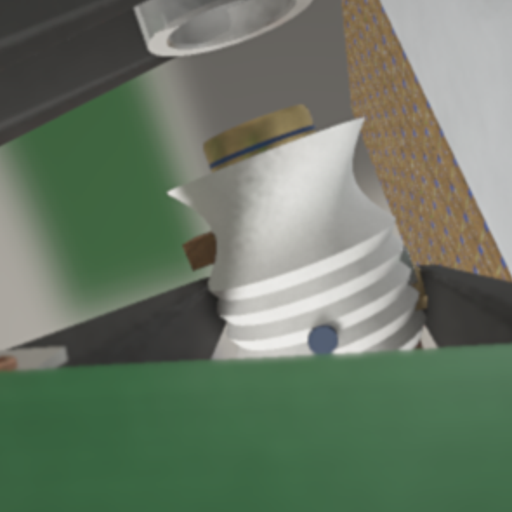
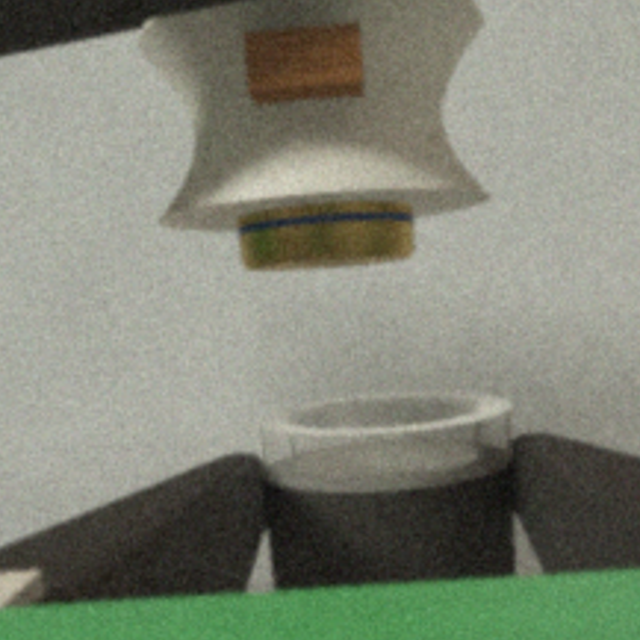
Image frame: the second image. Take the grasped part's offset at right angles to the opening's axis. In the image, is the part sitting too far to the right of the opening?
No
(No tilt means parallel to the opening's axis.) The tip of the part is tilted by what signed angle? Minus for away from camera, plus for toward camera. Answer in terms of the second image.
+3°
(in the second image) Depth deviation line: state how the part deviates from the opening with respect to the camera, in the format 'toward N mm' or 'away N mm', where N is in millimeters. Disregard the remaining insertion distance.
toward 1.7 mm
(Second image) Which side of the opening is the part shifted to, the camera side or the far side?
The camera side, 1.7 mm.
